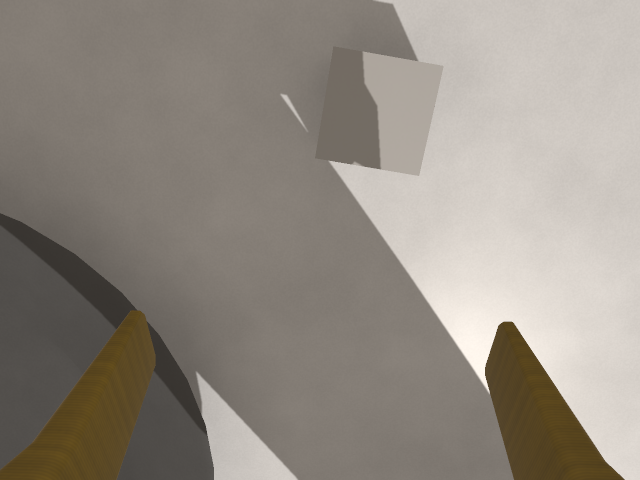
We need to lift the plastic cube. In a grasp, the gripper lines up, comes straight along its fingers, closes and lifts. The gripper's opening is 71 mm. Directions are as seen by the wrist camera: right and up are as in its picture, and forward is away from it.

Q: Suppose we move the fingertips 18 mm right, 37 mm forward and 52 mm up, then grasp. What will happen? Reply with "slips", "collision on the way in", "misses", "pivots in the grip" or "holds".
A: misses

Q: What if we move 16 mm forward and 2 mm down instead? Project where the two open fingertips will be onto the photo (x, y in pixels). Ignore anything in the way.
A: (173, 331) and (468, 340)

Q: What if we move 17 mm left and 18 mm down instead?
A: (68, 424) and (408, 435)

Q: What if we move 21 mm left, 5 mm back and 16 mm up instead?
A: (34, 262) and (391, 272)

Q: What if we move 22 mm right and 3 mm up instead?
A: (254, 320) and (595, 330)
